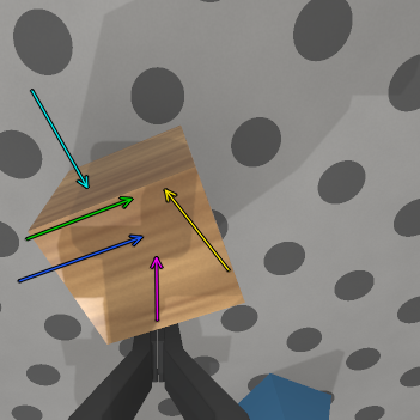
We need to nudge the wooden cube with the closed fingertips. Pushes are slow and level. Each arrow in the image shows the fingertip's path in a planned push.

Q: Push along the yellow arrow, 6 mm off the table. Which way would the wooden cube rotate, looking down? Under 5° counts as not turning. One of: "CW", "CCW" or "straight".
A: CCW
